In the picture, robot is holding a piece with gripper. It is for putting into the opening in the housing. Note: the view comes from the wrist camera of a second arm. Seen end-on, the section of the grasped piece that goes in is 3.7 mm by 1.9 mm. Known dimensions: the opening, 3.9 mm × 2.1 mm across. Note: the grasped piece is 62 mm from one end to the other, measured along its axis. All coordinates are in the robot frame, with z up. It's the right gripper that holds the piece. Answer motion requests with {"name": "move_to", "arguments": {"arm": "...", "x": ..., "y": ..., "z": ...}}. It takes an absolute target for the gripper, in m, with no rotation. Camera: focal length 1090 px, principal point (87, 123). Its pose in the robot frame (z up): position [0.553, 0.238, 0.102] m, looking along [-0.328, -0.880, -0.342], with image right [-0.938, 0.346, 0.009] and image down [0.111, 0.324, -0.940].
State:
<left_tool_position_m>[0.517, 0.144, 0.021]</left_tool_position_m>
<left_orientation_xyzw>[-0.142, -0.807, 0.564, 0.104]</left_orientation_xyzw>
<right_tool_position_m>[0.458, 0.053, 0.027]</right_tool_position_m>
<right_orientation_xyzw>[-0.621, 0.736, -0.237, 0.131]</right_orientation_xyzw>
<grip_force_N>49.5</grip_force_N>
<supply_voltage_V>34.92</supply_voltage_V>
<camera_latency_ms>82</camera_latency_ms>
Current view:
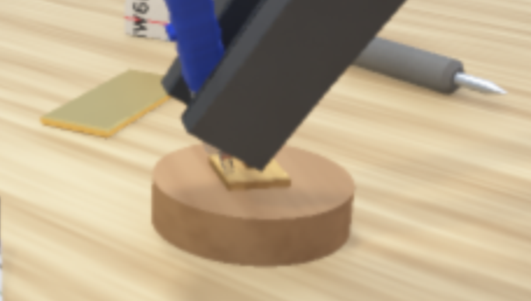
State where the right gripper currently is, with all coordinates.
[0.458, 0.053, 0.027]
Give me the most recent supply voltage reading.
34.92 V
